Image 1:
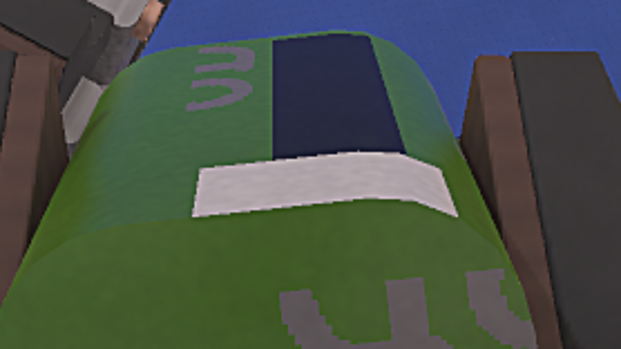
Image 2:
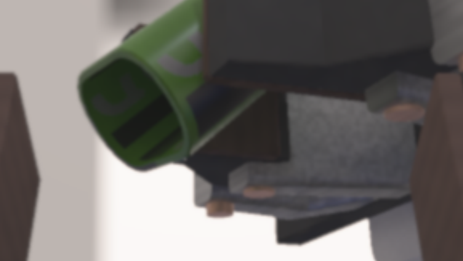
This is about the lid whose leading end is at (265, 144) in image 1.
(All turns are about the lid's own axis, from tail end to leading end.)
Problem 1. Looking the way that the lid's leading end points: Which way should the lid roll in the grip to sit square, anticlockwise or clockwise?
Clockwise
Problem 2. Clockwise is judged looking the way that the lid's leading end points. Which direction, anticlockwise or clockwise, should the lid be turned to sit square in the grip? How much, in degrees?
7° clockwise
